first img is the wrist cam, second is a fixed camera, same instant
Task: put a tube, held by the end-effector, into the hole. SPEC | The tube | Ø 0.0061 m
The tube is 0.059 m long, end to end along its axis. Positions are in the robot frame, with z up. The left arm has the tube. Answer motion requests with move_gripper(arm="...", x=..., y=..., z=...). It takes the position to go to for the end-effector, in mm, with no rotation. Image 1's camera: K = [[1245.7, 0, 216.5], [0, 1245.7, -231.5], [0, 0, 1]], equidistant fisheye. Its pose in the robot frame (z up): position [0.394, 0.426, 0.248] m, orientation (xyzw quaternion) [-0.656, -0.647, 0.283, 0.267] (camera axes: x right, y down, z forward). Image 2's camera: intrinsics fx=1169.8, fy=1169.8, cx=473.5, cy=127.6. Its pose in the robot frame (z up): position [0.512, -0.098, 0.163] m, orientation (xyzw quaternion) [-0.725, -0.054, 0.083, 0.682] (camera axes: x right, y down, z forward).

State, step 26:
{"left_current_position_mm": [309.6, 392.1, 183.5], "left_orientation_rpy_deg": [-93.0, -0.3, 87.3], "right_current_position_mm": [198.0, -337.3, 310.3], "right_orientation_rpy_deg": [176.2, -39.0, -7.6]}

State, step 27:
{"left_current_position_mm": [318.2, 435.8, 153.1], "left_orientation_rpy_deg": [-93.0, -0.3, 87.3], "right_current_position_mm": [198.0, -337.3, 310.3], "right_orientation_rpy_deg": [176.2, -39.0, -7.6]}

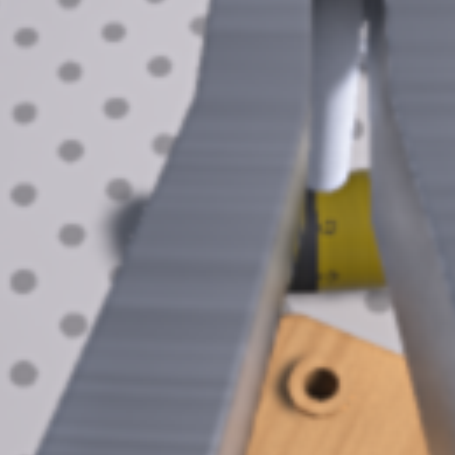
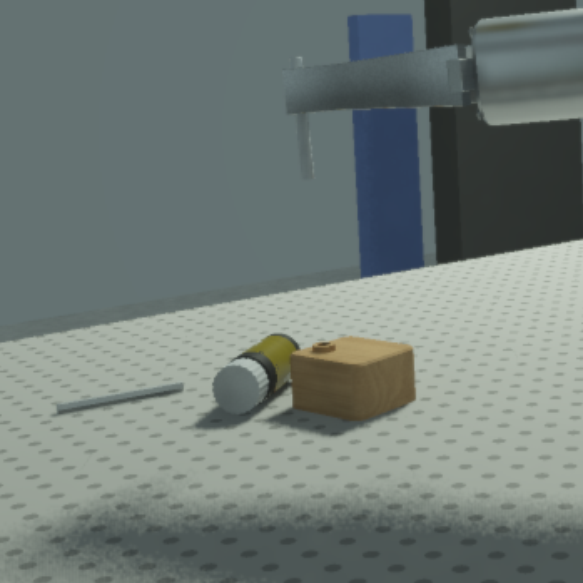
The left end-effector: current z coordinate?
153.1 mm
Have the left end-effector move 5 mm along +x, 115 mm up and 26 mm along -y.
move_gripper(arm="left", x=323.2, y=409.8, z=268.1)
